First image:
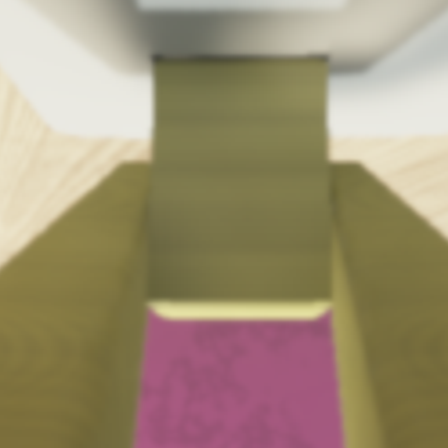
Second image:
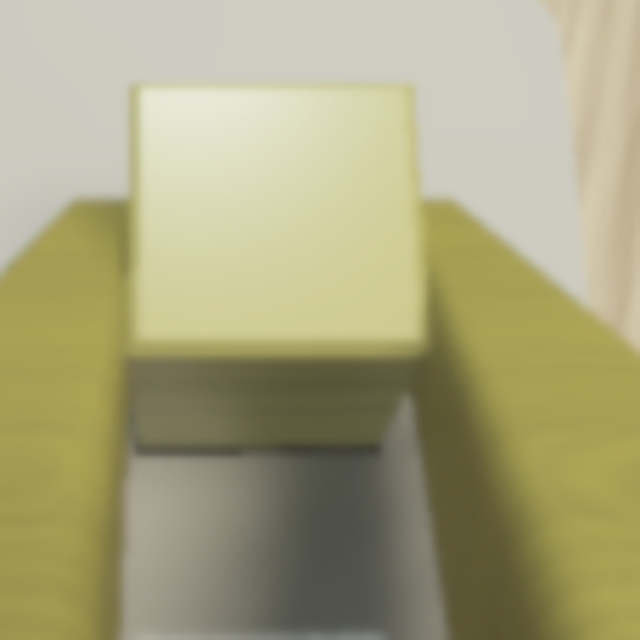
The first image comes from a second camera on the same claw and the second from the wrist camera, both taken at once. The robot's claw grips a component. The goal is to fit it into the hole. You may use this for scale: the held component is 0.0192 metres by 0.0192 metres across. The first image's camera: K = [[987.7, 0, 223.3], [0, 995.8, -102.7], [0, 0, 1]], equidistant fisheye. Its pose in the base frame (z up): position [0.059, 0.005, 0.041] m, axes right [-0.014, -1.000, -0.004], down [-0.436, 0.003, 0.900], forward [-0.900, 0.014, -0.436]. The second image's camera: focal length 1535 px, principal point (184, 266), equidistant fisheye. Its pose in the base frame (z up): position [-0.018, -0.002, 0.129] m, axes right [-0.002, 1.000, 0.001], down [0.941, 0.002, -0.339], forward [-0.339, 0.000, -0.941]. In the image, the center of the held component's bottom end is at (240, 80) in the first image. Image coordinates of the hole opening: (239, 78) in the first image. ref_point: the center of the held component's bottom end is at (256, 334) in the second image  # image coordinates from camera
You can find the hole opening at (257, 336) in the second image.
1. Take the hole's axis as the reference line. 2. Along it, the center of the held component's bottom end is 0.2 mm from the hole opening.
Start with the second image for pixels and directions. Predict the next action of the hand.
It's lined up and straight, so push it straight in.
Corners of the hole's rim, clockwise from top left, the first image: (149, 53), (330, 53), (317, 98), (162, 98)
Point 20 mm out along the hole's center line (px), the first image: (239, 247)
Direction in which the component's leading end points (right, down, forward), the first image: [0.01, -0.90, 0.44]
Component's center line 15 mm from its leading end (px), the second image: (266, 273)
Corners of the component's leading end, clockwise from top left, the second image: (148, 233), (361, 233), (368, 439), (147, 439)
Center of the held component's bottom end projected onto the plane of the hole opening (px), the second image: (256, 335)
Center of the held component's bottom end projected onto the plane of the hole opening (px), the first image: (240, 78)
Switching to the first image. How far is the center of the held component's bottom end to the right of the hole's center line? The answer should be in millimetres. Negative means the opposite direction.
0.1
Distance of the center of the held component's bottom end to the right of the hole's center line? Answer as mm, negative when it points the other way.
0.1
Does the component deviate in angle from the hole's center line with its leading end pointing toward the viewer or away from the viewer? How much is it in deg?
0 deg
